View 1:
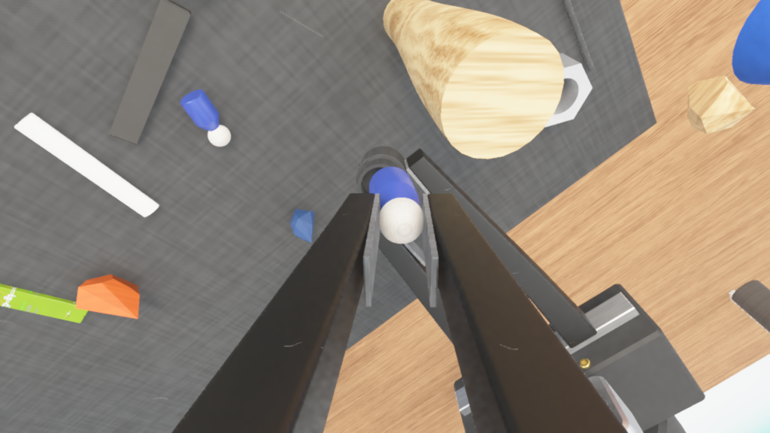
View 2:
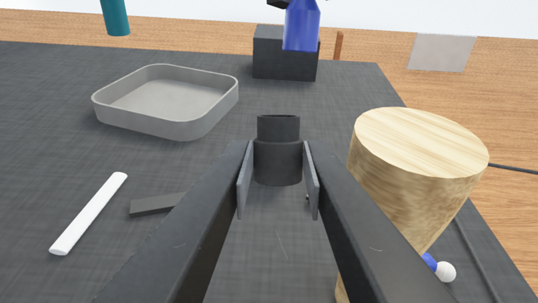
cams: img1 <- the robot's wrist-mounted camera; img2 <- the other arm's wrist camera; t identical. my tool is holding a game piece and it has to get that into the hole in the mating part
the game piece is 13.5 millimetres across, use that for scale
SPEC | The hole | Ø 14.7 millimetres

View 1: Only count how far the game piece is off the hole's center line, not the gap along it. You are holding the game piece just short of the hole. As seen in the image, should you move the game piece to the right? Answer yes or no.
No
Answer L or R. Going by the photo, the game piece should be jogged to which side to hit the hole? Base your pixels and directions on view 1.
L
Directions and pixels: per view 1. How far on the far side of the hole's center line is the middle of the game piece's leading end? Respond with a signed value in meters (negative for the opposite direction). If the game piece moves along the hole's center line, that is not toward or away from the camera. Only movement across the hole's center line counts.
-0.0077
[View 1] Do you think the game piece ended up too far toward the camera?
Yes
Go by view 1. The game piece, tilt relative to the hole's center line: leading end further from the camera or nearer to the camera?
nearer
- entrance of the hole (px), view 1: (380, 186)
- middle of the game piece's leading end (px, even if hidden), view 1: (390, 186)
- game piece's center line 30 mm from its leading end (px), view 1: (403, 227)
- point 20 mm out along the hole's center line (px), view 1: (377, 203)
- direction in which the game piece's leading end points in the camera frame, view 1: [-0.11, -0.39, 0.91]
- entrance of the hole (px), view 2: (278, 115)
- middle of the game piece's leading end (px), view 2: (299, 51)
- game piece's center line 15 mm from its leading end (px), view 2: (303, 10)
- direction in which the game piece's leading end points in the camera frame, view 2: [-0.07, 0.95, 0.31]
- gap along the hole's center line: 0.0249 m
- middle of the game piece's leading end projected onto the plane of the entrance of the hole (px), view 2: (297, 115)
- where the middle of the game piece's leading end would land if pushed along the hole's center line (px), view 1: (391, 167)
